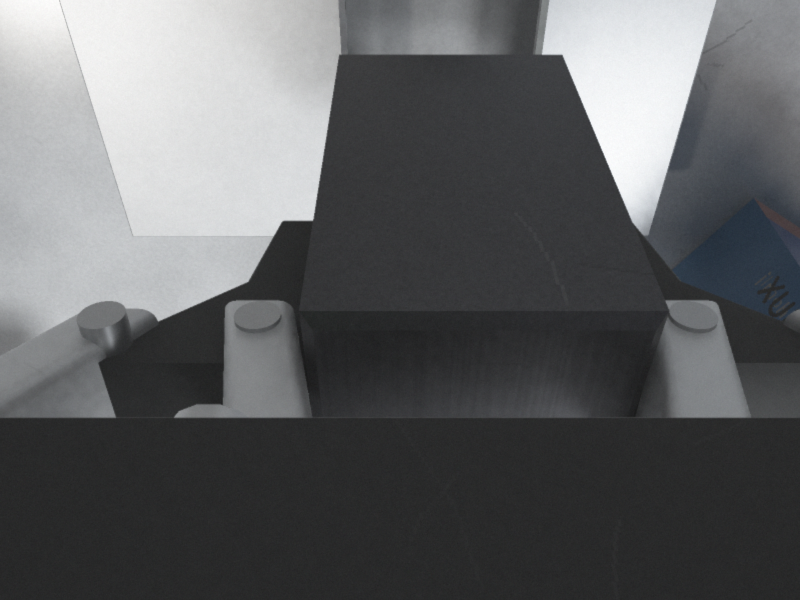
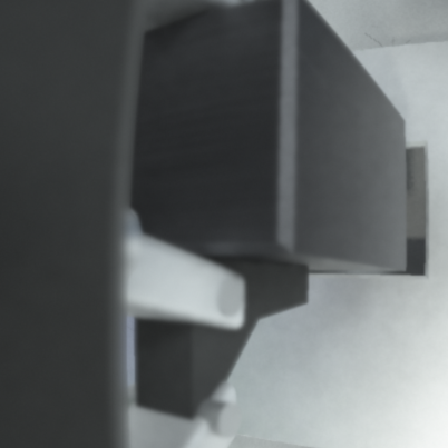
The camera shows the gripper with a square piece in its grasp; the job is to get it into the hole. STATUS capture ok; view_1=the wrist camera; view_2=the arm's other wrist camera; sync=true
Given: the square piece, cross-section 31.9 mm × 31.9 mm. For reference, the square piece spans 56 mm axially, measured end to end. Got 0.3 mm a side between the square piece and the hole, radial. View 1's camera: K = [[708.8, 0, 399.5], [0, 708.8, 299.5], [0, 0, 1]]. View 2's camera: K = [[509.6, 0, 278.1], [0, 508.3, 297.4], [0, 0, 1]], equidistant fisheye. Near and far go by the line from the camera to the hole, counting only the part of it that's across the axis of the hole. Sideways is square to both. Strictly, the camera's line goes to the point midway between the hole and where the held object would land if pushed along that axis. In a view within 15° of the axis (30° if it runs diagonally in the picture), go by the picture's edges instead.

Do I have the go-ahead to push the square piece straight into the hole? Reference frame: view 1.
Yes. It's lined up and straight, so push it straight in.

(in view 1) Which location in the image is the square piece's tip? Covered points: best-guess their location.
[445, 149]

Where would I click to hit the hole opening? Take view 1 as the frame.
[440, 94]

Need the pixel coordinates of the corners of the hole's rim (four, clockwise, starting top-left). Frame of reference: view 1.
[344, 1], [543, 0], [520, 172], [353, 173]

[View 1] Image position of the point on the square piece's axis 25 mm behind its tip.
[454, 244]

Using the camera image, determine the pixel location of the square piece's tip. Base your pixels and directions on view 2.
[336, 197]

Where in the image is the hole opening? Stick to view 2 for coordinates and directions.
[361, 210]

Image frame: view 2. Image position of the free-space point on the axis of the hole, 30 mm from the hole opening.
[316, 188]

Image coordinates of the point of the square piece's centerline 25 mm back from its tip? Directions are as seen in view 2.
[285, 174]

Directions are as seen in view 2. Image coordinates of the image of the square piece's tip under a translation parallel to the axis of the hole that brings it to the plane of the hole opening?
[362, 210]

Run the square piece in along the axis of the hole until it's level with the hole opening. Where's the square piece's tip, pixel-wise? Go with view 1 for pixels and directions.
[440, 95]
